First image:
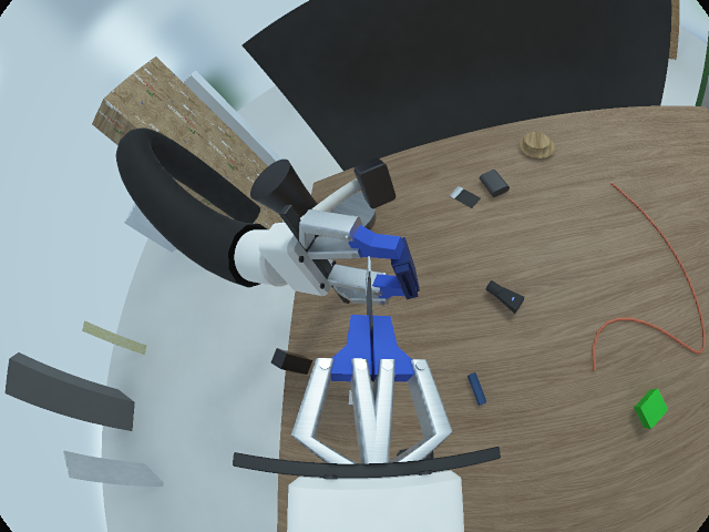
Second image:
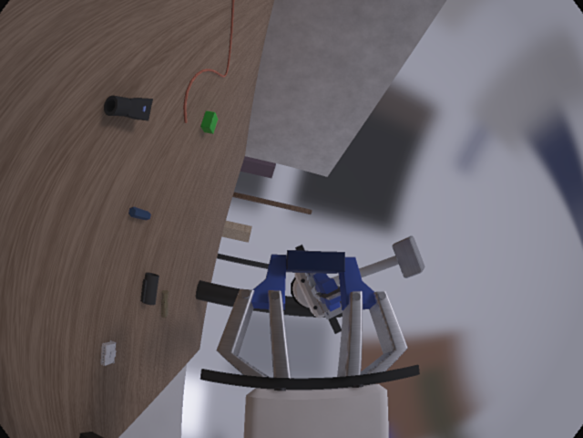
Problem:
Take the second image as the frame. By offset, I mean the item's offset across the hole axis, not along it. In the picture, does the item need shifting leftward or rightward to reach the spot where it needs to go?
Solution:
It needs shifting leftward.

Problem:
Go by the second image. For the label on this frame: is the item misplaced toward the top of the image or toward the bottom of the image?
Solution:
Bottom

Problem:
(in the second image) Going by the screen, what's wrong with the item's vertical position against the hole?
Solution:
It's low
